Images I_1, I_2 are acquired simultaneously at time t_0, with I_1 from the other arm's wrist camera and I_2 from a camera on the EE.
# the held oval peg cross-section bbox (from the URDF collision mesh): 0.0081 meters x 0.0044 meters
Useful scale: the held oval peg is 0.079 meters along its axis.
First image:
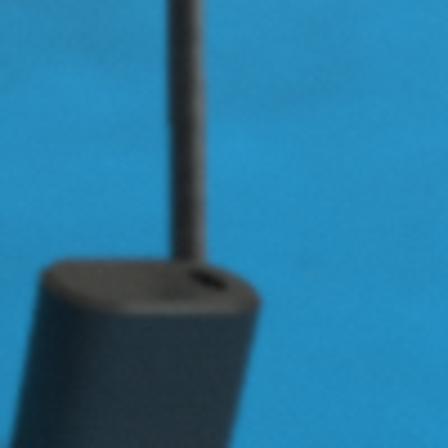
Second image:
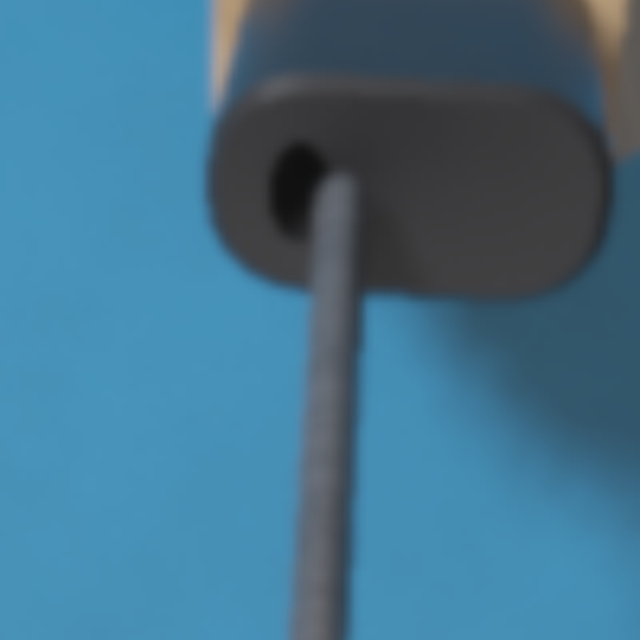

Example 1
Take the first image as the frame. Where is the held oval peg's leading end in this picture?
[187, 262]
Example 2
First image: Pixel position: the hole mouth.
[206, 279]
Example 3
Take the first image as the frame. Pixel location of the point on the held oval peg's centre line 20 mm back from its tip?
[186, 124]
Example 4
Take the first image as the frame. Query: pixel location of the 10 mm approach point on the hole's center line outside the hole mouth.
[220, 215]
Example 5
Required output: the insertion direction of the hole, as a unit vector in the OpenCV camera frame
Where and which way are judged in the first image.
[-0.19, 0.92, 0.33]
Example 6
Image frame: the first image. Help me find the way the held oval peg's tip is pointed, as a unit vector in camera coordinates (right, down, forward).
[0.01, 1.00, 0.03]
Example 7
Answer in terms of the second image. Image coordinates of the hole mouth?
[299, 192]
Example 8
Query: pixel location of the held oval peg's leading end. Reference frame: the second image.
[342, 210]
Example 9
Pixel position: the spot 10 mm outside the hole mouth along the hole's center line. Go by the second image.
[291, 244]
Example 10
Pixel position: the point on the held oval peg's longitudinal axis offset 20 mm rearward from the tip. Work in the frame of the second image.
[332, 400]
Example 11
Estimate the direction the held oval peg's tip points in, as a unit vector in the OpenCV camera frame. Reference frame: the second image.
[0.03, -0.80, 0.60]
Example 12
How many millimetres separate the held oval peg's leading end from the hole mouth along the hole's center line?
2.5 mm
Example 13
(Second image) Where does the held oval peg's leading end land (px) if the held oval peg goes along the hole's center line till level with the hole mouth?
[343, 197]
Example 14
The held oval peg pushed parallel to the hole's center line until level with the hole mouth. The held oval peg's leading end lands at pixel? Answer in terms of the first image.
[184, 278]
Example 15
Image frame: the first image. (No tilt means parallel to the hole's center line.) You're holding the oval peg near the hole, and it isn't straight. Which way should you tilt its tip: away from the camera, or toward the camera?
away
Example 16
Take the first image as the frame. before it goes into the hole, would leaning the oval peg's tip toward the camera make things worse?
yes
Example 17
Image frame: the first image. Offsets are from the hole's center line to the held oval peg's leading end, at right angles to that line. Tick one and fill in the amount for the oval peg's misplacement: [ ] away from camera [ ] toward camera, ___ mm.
Toward camera, 1.8 mm
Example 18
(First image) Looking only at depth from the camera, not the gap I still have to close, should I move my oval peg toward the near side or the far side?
Toward the far side.
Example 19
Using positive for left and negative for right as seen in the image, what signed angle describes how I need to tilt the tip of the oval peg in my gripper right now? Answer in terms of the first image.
12°
